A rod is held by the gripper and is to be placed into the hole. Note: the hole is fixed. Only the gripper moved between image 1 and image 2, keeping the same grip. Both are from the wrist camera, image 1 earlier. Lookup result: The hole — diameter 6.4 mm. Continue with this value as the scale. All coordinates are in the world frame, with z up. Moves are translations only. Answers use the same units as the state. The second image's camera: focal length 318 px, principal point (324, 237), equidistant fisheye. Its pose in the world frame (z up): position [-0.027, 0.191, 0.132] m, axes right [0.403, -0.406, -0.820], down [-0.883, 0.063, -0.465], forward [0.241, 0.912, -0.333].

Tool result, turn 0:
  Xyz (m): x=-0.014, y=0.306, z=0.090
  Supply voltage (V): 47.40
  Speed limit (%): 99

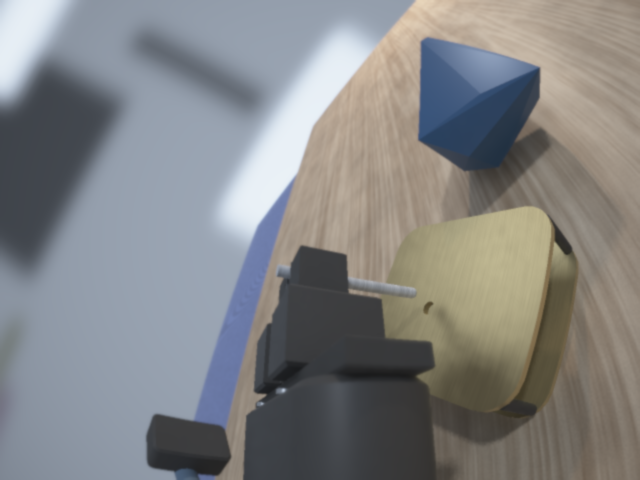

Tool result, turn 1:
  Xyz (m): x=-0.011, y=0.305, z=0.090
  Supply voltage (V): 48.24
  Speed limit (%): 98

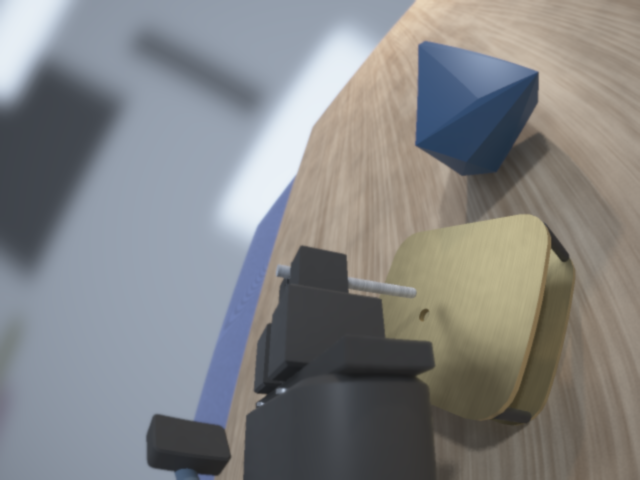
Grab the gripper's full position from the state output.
x=-0.011, y=0.305, z=0.090

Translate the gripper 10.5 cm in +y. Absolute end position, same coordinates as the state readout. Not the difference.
x=-0.011, y=0.410, z=0.090
